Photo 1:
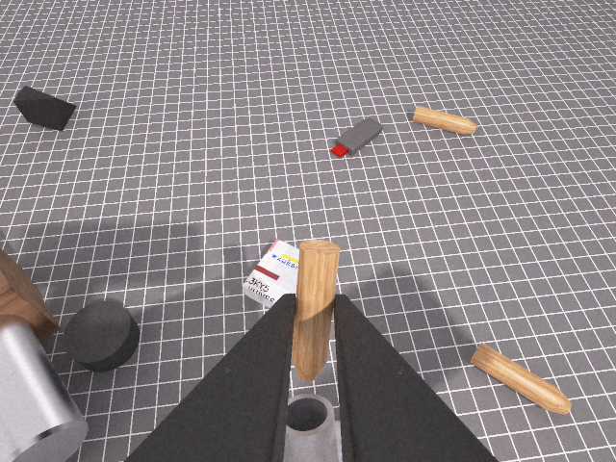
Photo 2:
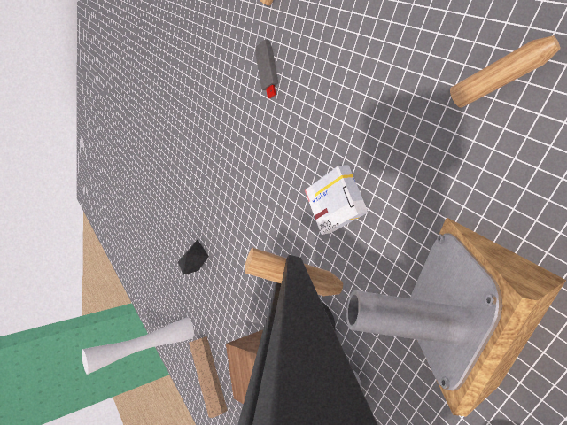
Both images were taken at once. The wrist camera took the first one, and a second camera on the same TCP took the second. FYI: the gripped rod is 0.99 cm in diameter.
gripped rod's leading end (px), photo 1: [307, 374]
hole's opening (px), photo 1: [305, 413]
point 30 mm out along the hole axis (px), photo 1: [292, 311]
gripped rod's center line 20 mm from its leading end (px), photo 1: [313, 311]
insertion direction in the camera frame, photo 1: [0.10, 0.94, 0.33]
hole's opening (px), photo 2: [353, 309]
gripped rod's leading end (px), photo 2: [339, 287]
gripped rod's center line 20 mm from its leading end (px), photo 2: [293, 273]
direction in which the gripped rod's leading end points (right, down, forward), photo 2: [0.92, 0.31, 0.23]
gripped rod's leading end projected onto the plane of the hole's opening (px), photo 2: [350, 289]
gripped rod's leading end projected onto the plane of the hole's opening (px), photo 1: [308, 387]

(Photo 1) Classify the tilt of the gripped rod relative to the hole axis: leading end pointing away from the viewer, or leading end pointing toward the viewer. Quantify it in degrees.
1.2° away

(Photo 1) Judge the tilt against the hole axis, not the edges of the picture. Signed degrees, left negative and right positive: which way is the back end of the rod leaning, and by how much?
+10.2°

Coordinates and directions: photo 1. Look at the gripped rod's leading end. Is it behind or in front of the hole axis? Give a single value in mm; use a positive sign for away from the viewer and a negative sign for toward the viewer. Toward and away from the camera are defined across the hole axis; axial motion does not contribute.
10

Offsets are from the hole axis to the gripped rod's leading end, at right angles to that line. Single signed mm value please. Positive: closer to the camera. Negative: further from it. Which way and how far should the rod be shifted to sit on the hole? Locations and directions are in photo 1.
10

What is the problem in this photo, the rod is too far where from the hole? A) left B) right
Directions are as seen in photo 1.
B

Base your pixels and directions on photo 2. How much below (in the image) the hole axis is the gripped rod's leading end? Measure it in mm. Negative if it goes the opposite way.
-8

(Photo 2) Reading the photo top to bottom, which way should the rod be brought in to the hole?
Toward the bottom

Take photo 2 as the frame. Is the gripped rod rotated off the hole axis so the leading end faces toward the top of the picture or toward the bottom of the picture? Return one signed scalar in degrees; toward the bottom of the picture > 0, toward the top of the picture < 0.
7.1

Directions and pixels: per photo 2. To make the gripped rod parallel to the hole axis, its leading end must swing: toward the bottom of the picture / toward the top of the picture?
up
